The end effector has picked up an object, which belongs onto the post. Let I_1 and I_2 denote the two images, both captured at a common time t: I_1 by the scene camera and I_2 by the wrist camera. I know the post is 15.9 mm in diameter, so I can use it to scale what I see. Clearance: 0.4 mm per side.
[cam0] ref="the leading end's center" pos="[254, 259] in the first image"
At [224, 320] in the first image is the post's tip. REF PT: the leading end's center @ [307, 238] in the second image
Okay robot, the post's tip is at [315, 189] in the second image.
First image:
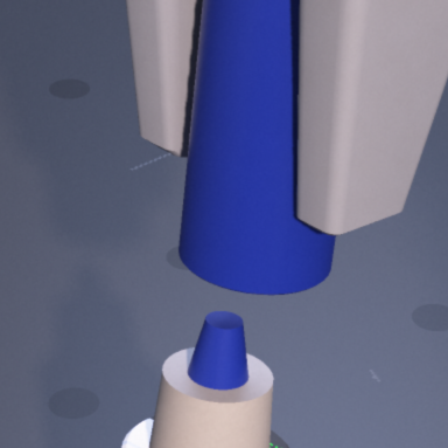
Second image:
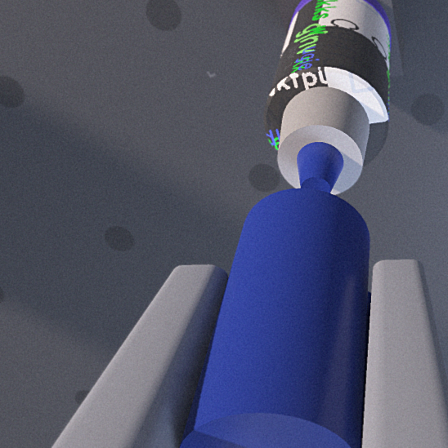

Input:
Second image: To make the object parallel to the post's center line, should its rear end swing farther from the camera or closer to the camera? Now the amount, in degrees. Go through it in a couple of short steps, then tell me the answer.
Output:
Leading end at [307, 238]
30 mm back along its center line: [280, 403]
If it were straight, that would be at [279, 403]
The difference has a component of 0.3 px closer to the camera
At about 5.21 px/mm, that's 0.3 / 5.21 = 0.1 mm
Its rear end leans asin(0.1 / 30) = 0° that way
Final answer: 0 degrees
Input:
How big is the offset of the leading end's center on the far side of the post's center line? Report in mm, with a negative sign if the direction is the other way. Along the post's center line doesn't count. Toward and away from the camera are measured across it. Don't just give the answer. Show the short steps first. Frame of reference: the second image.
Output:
The second image: leading end at [307, 238], post at [315, 189]
The first image: leading end at [254, 259], post at [224, 320]
Let g be the gap along the axis, d the offset away from the second image's camera, and s the offset to the right in the second image
s ≈ -0.1 mm
In the second image it looks 7.6 mm out along the axis: 0.59 g + 0.81 d = 7.6
In the first image it looks 7.9 mm out along the axis: 0.88 g + 0.27 d + 0.39 s = 7.9
Solving: g = 7.9 mm, d = 3.6 mm
Final answer: +3.6
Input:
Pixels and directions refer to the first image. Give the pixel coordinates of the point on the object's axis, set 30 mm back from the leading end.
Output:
[282, 32]
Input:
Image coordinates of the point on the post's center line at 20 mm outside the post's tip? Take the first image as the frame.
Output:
[240, 175]
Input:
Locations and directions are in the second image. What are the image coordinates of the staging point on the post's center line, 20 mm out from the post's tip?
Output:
[301, 276]
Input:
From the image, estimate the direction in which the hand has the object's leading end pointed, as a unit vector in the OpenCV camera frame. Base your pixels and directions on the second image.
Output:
[0.00, -0.61, 0.79]
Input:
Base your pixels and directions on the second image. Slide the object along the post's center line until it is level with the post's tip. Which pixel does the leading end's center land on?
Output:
[312, 206]
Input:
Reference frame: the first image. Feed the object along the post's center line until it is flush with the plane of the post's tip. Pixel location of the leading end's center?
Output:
[248, 315]
